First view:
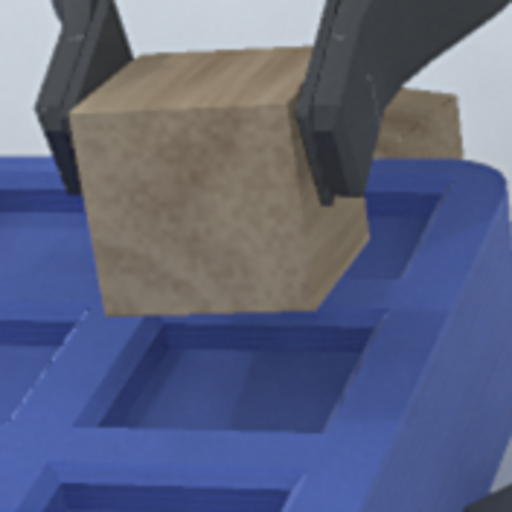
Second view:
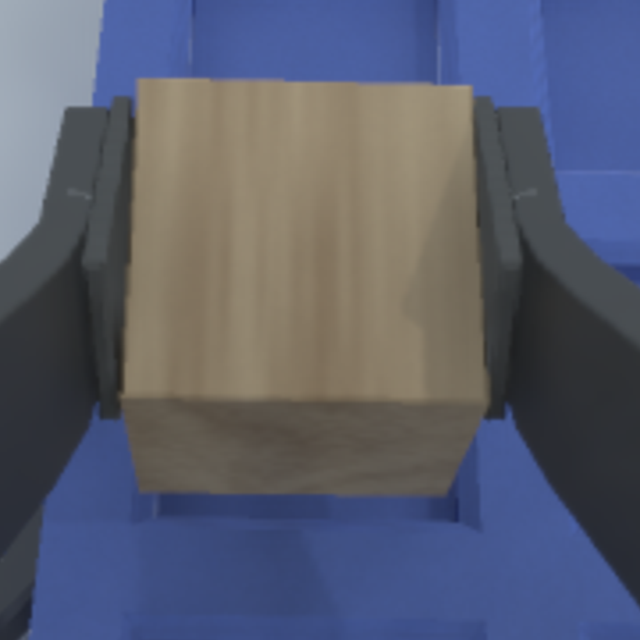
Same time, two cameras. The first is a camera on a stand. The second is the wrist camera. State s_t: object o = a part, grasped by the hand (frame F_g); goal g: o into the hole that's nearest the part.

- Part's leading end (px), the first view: (241, 278)
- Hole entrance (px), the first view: (236, 365)
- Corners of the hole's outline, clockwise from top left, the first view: (161, 310), (373, 314), (316, 425), (90, 419)
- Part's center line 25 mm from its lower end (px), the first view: (213, 96)
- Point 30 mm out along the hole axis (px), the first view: (202, 161)
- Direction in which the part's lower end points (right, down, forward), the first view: [0.09, 0.90, 0.42]
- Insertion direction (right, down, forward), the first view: [0.07, 0.84, 0.54]
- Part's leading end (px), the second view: (293, 352)
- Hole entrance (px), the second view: (308, 373)
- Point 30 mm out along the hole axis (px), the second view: (309, 216)
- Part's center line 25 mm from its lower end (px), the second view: (304, 245)
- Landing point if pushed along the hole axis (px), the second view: (293, 404)
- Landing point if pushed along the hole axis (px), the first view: (253, 353)
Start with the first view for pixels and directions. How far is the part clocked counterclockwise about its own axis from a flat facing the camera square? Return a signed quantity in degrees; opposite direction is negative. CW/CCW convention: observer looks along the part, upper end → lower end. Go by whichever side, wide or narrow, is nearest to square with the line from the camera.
-19
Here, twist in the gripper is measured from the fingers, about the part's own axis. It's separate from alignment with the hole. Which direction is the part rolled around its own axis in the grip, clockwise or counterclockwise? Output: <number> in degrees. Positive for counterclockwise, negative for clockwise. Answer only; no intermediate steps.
0
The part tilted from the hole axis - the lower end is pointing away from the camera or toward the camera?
Toward
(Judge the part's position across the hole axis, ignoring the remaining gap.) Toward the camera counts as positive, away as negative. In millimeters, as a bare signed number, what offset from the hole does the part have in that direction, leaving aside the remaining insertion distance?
-2.8
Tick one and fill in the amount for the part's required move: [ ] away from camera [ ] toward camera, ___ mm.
Toward camera, 2.8 mm
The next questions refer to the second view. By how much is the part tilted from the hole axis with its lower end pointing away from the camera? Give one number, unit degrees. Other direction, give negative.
8
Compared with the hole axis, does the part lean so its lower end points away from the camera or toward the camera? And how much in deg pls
Away, 8°
